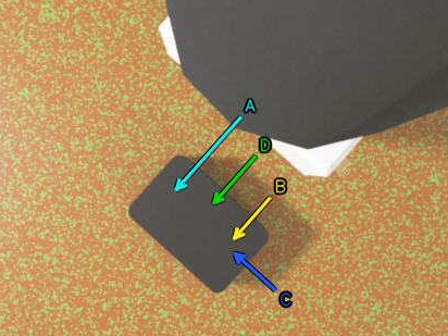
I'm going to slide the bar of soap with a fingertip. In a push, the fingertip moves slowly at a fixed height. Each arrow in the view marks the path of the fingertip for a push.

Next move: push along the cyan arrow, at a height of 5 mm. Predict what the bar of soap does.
It slides, and turns counterclockwise by about 25° (seen from above).
